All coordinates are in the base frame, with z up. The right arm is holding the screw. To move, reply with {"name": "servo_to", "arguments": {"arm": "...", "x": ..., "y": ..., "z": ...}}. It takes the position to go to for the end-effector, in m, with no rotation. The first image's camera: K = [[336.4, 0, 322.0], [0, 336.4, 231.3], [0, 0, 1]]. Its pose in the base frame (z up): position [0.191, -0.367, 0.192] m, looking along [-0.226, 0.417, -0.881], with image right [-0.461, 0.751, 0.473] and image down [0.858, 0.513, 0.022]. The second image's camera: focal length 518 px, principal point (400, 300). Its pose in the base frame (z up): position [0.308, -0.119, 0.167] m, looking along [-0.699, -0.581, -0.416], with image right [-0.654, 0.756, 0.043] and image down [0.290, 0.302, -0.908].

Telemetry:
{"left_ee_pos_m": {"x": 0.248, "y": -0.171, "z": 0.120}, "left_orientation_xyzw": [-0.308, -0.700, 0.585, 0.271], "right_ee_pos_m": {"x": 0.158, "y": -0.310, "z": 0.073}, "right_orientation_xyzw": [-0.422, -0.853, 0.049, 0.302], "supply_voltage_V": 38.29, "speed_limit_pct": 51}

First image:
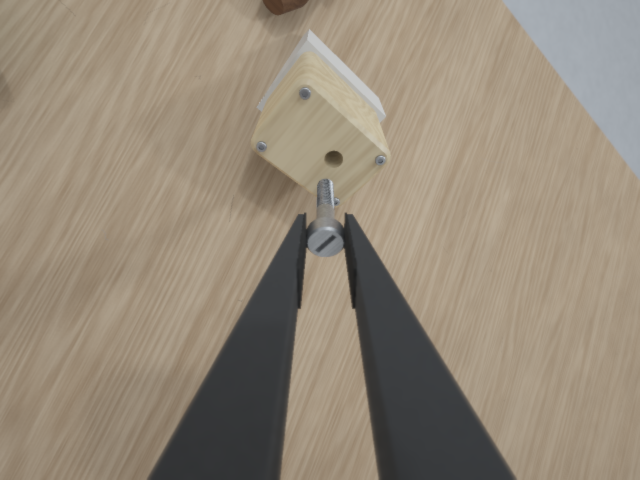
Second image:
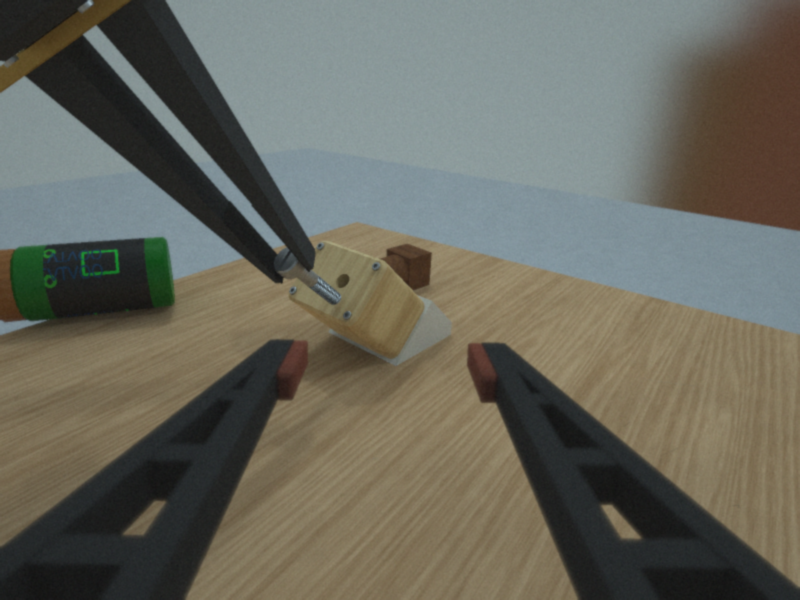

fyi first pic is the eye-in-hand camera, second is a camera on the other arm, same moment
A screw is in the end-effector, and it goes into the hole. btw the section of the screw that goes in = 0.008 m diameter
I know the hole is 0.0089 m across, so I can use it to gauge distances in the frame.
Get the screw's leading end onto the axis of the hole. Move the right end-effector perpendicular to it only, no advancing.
{"name": "servo_to", "arguments": {"arm": "right", "x": 0.150, "y": -0.315, "z": 0.081}}
